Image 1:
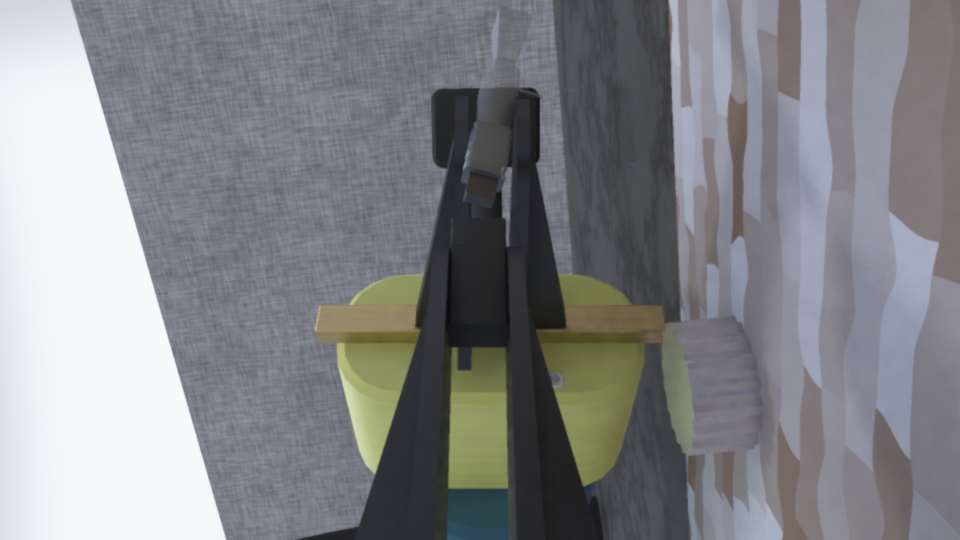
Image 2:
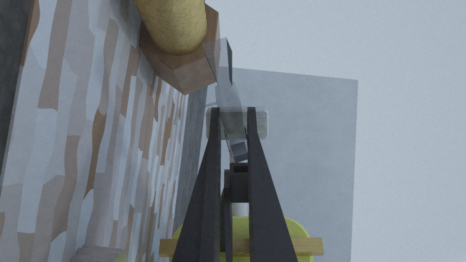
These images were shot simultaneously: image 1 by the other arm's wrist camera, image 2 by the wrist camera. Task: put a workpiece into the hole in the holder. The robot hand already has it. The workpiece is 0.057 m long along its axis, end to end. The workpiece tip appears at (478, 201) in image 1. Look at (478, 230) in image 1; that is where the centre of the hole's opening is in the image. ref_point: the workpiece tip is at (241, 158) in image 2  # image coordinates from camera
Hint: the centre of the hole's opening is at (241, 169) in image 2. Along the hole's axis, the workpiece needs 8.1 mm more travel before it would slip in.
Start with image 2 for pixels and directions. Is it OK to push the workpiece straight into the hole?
No. Swing the workpiece's rear end 8° right and 3° to the near side, pivoting on its tip. Turn it 14° clockwise, as seen from its rear end. Then guide it straight in.

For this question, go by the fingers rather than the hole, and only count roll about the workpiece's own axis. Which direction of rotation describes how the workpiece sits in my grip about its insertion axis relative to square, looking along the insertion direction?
Counterclockwise
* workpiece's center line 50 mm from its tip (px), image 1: (508, 41)
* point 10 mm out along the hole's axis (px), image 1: (478, 192)
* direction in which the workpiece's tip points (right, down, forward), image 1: [-0.14, 0.78, -0.61]
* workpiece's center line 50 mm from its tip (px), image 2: (220, 64)
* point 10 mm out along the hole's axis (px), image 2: (241, 155)
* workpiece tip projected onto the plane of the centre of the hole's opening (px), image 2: (241, 169)
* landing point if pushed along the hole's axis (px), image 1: (478, 231)
